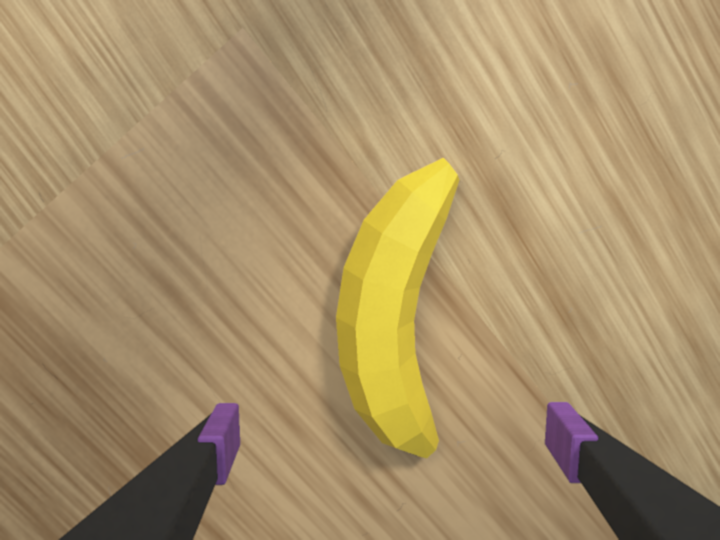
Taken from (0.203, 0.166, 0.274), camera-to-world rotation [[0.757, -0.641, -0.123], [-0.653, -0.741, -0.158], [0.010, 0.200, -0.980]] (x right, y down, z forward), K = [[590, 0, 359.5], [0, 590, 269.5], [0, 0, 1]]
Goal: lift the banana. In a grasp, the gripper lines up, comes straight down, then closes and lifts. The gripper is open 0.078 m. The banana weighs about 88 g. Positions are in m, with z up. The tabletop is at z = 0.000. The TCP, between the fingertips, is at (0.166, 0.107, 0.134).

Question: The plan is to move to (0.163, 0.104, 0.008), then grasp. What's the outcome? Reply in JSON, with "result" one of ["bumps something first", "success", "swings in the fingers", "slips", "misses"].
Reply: {"result": "success"}

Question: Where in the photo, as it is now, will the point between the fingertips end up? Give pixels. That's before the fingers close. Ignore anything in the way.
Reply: (374, 308)

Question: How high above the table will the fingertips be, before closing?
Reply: 0.008 m

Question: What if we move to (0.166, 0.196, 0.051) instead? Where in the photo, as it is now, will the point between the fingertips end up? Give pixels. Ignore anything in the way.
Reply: (223, 153)

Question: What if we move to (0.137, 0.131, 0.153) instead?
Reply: (231, 467)

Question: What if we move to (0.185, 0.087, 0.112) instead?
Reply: (480, 399)

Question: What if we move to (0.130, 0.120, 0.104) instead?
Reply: (272, 421)

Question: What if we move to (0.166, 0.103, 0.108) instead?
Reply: (395, 393)

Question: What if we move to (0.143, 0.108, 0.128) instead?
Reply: (322, 464)

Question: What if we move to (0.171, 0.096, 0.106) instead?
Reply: (422, 397)

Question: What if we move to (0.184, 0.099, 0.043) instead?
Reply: (425, 308)
